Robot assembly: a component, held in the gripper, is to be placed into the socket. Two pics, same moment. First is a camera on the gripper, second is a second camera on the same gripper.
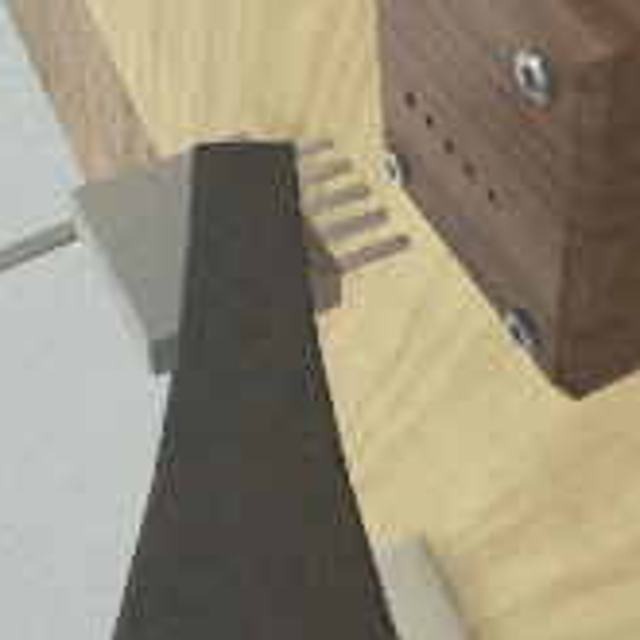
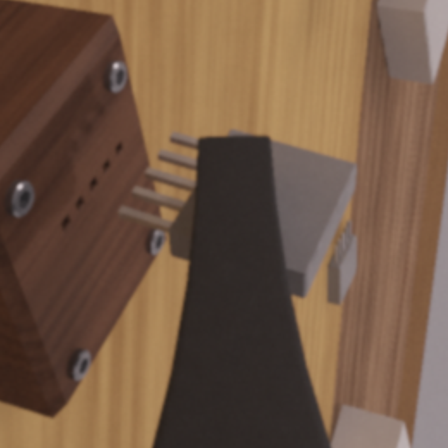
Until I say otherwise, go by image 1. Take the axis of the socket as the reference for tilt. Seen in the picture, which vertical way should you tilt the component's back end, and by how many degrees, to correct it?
Down, 3°
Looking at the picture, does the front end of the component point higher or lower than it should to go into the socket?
lower
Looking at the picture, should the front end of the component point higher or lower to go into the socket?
higher
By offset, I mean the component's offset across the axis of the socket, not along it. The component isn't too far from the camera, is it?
Yes, it is.
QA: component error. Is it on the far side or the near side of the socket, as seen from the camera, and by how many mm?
Far side, 3.1 mm
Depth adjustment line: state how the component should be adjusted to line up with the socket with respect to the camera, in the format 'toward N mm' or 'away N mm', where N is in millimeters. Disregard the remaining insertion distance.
toward 3.1 mm
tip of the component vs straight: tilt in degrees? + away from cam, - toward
+5°
